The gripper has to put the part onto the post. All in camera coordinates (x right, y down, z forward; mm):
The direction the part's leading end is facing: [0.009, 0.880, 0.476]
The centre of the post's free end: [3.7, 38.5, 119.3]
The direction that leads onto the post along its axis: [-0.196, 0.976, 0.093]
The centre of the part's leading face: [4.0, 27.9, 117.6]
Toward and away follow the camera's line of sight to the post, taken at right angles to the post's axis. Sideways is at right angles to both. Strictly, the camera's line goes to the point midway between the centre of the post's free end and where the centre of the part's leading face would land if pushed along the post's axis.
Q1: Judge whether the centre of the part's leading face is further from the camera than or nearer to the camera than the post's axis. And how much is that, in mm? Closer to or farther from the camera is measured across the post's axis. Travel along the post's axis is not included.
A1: Nearer, 0.9 mm
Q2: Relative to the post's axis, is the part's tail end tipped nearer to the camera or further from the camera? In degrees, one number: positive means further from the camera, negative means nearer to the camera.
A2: -24.4
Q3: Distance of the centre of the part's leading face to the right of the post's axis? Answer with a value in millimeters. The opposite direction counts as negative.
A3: -1.8
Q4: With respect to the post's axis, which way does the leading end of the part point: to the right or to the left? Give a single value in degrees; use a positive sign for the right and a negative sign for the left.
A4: 8.4
